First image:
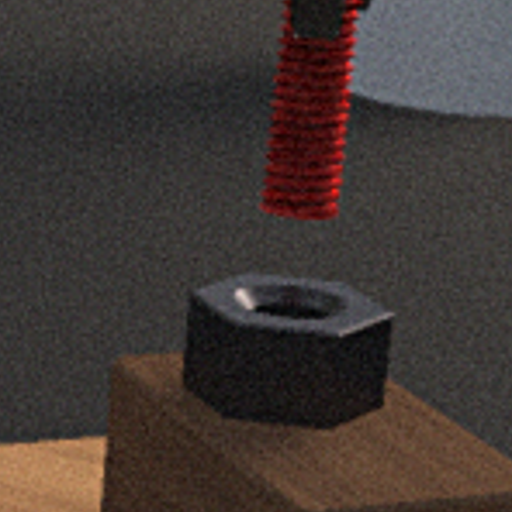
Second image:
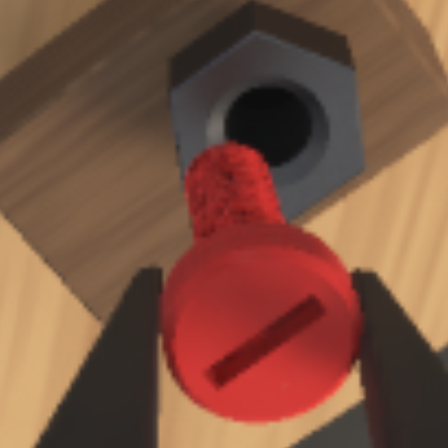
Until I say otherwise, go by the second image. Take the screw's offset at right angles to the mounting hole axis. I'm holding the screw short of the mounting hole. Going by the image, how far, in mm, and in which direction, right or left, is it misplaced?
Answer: 5 mm, left
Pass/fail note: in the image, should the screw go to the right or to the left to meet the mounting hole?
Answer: To the right
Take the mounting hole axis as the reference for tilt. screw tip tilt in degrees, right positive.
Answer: -4
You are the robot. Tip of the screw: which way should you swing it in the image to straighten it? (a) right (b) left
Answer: a
